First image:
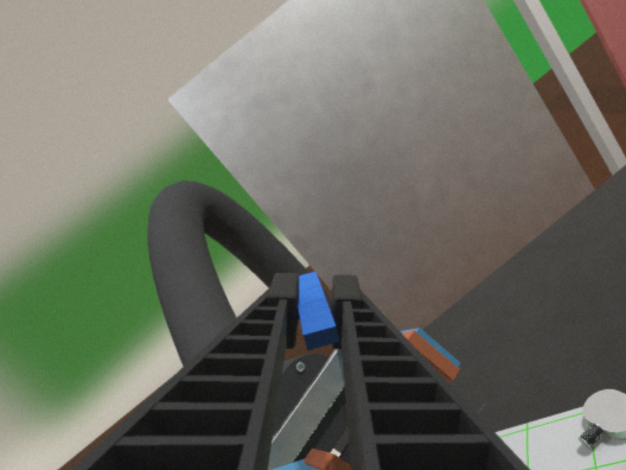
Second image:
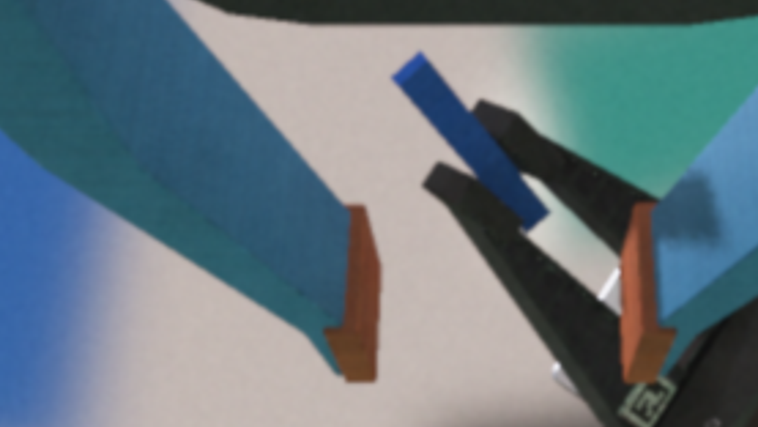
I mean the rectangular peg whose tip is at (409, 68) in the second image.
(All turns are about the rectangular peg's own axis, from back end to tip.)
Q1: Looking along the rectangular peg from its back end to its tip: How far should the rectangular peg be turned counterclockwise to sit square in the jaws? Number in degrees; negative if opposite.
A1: -16

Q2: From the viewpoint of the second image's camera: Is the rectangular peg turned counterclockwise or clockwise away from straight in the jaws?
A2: Clockwise
